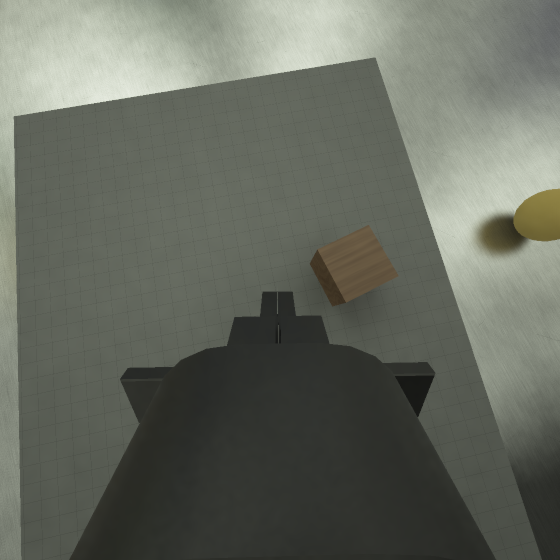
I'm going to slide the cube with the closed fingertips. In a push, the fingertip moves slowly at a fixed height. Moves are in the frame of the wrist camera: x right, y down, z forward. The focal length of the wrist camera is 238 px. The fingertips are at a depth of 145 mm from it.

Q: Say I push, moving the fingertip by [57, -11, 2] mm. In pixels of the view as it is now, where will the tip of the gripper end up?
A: [369, 284]

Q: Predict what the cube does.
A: It slides, and turns counterclockwise by about 50° (seen from above).
